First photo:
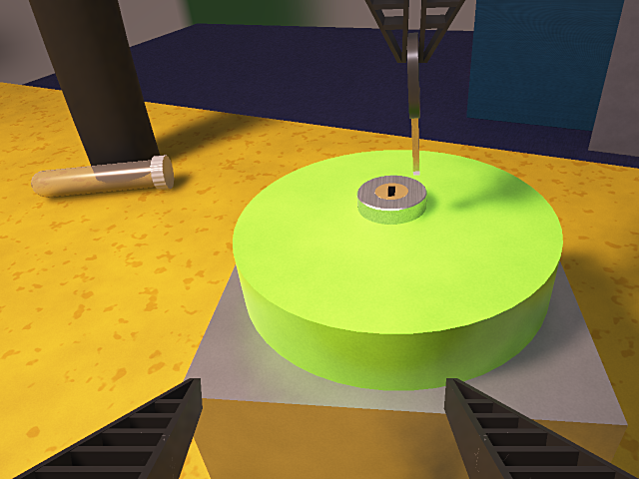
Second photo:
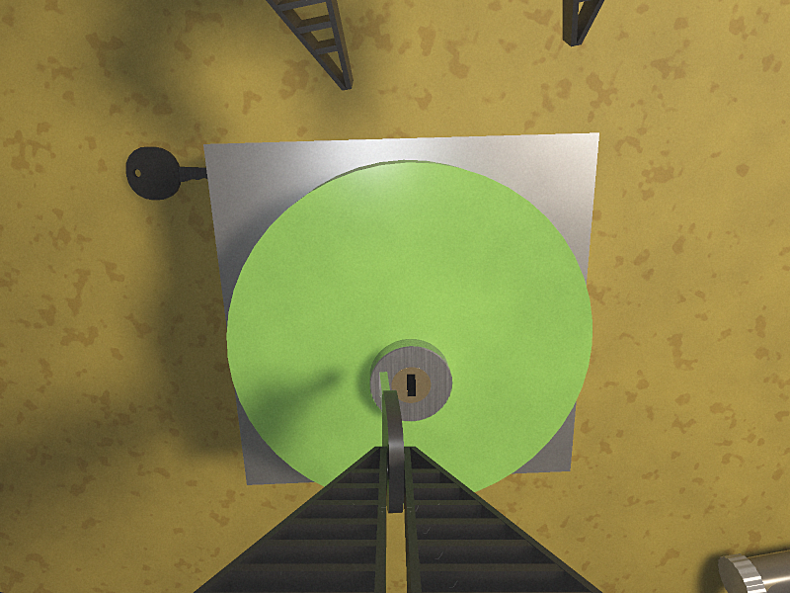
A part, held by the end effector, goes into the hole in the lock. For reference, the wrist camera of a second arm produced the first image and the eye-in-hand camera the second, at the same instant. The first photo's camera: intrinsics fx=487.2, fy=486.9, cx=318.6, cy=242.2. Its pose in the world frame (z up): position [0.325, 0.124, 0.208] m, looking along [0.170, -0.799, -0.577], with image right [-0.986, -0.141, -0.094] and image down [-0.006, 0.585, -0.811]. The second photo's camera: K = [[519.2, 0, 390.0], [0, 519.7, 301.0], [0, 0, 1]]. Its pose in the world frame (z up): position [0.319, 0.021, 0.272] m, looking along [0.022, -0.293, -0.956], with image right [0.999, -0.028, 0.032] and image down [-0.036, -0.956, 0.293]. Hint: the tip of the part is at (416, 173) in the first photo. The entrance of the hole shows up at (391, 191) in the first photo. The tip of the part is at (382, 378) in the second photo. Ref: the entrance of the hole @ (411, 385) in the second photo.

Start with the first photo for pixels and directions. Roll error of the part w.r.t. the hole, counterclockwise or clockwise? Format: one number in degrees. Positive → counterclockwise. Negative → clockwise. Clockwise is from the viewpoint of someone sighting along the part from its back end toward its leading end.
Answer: -2

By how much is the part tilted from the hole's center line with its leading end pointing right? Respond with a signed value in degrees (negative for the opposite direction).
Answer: 3

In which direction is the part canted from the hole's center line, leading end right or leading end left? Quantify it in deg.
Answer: Right, 3°

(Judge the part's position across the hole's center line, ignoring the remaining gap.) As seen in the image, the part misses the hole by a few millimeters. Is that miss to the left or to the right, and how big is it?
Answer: To the right, 10.2 mm

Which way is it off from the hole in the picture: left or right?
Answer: Right

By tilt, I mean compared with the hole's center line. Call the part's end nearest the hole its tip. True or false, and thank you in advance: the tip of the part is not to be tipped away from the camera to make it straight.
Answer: False

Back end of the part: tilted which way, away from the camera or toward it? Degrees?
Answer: Away from the camera, 3°

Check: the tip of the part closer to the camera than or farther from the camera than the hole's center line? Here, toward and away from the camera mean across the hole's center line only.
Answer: Closer
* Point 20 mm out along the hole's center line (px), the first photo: (391, 148)
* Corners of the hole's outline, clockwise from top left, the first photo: (388, 186), (395, 186), (395, 196), (387, 196)
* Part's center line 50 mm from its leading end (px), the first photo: (413, 41)
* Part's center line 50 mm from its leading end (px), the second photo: (395, 478)
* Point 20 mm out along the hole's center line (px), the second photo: (415, 412)
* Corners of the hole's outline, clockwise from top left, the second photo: (406, 374), (415, 373), (415, 396), (407, 396)
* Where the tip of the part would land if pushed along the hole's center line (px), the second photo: (382, 362)
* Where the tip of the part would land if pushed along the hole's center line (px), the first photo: (415, 202)
